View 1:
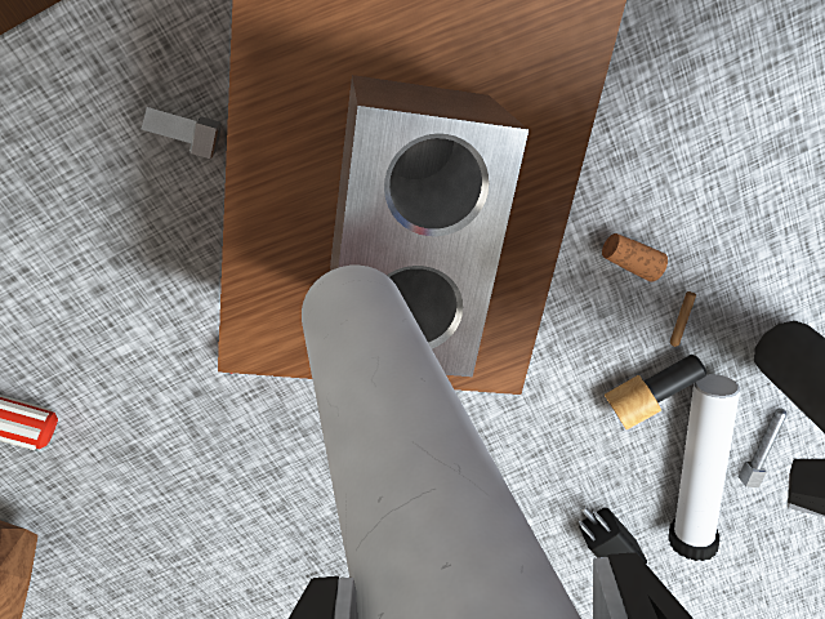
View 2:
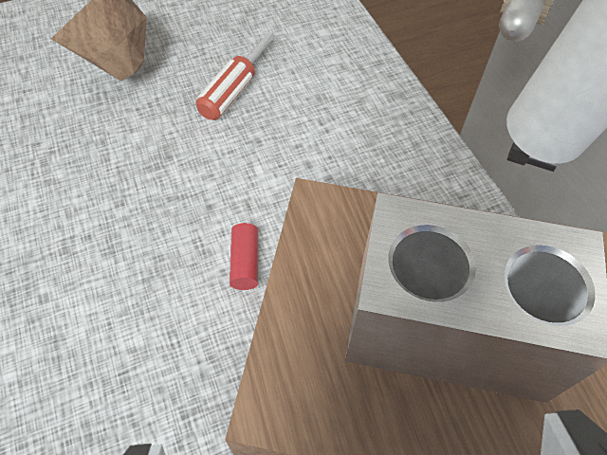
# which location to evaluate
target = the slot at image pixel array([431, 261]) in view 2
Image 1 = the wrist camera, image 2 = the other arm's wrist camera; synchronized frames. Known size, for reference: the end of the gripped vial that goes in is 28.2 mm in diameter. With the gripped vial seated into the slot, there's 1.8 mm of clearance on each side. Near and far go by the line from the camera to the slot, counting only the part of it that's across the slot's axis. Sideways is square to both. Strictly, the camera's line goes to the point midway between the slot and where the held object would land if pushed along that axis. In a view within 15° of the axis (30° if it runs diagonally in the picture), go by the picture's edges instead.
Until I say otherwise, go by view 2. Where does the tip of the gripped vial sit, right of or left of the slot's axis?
right
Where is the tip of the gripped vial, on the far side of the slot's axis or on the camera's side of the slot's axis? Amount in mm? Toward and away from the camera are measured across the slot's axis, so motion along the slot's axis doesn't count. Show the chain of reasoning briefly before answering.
View 2: tip at (545, 130), slot at (431, 261)
View 1: tip at (352, 312), slot at (415, 310)
Let g be the gap along the axis, d the offset away from view 2's camera, and s the offset to the right in view 2
s ≈ 14.4 mm
In view 2 it looks 57.6 mm out along the axis: 0.52 g + 0.86 d - 0.05 s = 57.6
In view 1 it looks -3.5 mm out along the axis: 0.46 g - 0.58 d - 0.67 s = -3.5
Solving: g = 56.1 mm, d = 33.9 mm
Answer: far side, 33.9 mm
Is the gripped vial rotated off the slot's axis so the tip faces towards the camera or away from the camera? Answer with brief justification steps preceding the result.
Tip at (545, 130)
30 mm back along its center line: (593, 71)
If it were straight, that would be at (585, 62)
The difference has a component of 4.6 px towards the camera
At about 2.2 px/mm, that's 4.6 / 2.2 = 2.1 mm
Its rear end leans asin(2.1 / 30) = 4° that way, so its tip points away from the camera
Answer: away
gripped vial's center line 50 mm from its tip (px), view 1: (385, 404)
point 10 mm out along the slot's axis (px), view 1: (418, 323)
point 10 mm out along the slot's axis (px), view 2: (437, 249)
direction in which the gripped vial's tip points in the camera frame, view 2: [-0.07, 0.42, 0.91]
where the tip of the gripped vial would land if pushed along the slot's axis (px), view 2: (495, 217)
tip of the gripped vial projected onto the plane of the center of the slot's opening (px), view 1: (347, 239)
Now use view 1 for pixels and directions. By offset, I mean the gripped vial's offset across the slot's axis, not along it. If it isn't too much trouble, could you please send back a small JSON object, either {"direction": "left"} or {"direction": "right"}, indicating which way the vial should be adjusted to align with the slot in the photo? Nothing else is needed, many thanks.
{"direction": "right"}
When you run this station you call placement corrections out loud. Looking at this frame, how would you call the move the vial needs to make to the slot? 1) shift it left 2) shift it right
2
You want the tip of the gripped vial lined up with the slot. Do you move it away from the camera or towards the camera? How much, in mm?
away, 31.8 mm
